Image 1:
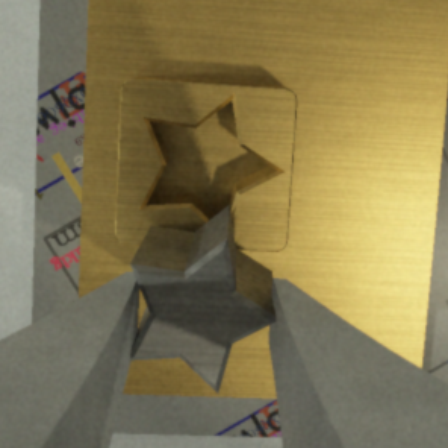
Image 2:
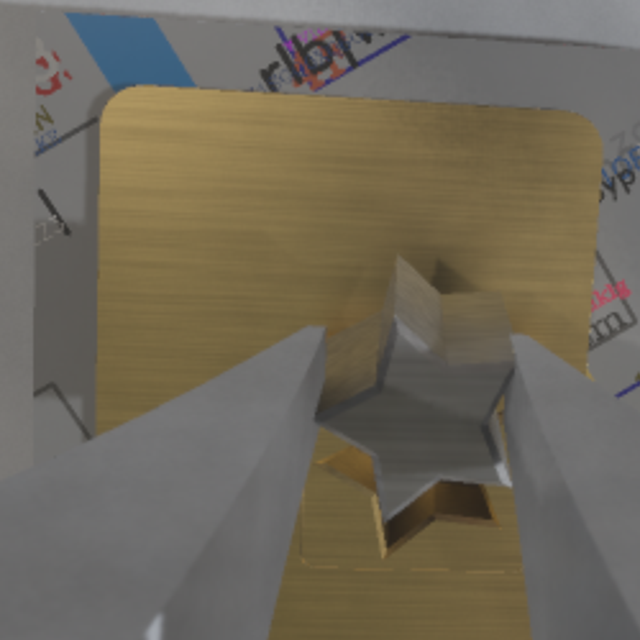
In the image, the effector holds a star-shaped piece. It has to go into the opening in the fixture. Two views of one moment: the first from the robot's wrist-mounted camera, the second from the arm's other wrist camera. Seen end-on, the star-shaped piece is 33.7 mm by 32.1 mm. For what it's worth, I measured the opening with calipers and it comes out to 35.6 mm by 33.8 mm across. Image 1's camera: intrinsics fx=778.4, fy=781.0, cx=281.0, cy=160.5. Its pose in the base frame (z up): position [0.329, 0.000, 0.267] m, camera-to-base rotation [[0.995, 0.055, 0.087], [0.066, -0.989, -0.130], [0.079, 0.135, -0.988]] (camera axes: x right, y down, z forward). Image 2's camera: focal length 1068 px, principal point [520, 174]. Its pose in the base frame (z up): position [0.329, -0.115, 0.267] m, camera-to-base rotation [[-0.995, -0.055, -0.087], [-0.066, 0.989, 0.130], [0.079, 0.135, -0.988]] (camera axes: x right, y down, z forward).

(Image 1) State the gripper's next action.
Move the star-shaped piece 0.7 mm right and 26.2 mm up in the image. Then slide it straight in.
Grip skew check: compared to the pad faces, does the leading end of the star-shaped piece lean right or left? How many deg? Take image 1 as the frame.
1 deg right
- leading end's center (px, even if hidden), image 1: [204, 266]
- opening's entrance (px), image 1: [205, 167]
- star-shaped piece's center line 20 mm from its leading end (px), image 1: [201, 287]
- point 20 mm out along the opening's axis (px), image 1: [204, 179]
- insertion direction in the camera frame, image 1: [-0.08, -0.14, 0.99]
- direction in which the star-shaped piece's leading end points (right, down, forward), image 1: [-0.06, -0.11, 0.99]
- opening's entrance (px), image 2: [420, 467]
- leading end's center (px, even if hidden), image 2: [422, 338]
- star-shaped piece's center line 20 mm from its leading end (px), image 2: [423, 374]
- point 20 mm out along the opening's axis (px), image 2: [418, 513]
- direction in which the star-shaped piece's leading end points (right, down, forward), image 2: [-0.10, -0.16, 0.98]
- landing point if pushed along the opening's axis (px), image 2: [422, 337]
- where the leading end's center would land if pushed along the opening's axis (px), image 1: [204, 265]
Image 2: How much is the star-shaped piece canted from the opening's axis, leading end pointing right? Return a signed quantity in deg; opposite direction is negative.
-1
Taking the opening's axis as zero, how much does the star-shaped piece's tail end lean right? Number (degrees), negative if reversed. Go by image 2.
1
